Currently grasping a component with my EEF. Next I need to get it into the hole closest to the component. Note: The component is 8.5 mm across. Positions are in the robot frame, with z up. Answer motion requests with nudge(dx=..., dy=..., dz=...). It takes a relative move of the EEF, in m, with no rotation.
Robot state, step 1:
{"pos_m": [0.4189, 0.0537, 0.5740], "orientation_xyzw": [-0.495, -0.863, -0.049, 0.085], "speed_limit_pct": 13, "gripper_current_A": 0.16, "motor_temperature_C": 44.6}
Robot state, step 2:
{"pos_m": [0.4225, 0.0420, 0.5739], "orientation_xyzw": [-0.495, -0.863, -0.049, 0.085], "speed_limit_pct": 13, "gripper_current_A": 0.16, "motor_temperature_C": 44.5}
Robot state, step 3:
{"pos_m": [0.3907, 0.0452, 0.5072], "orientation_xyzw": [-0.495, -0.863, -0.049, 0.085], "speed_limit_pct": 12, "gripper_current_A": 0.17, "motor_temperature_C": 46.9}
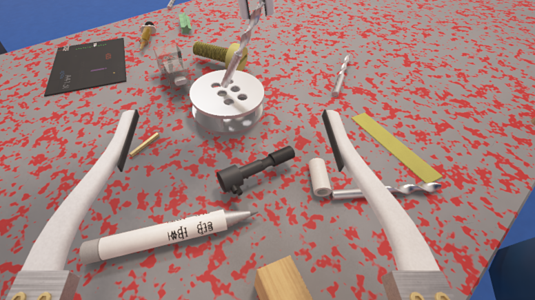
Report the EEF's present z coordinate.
0.5072 m
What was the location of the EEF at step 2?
[0.4225, 0.0420, 0.5739]
